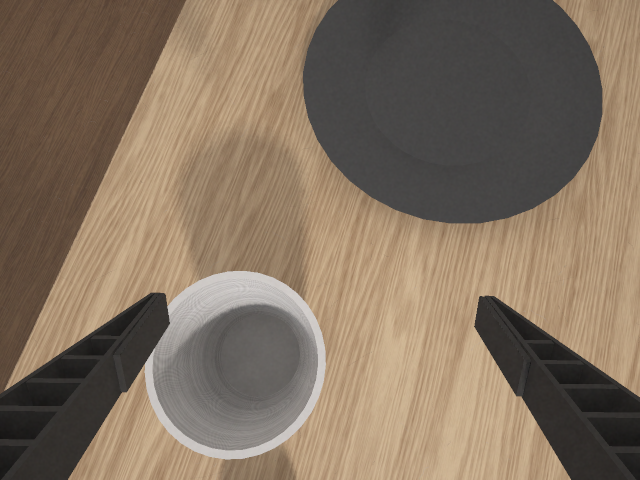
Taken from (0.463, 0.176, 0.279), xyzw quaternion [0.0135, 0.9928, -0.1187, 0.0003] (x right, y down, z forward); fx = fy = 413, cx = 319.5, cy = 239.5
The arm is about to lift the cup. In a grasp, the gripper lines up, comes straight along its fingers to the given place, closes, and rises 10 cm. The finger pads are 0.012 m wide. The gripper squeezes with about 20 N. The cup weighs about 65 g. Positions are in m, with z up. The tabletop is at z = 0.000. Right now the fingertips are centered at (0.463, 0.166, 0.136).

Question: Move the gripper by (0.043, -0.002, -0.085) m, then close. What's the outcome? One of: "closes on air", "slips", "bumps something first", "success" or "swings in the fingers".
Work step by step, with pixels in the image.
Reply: Open fingertips: (146, 318) and (340, 320)
Their height above the table: 0.051 m
Way in: clear.
The fingers overlap it by 0.043 m from their tips.
Width at the pads: 0.079 m
Once gripped, the pads press on it about 10° from head-on.
Weight: about 65 g
Center of mass: (251, 356)
The pads can hold that.
Answer: success

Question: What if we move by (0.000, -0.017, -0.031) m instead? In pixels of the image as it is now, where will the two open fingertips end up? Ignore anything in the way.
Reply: (197, 273) and (444, 276)

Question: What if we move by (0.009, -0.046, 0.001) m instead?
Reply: (151, 182) and (439, 184)

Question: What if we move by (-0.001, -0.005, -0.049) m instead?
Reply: (210, 304) and (439, 306)

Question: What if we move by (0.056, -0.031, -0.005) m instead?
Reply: (28, 230) and (311, 232)

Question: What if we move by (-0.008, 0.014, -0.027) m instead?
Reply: (211, 349) and (476, 352)
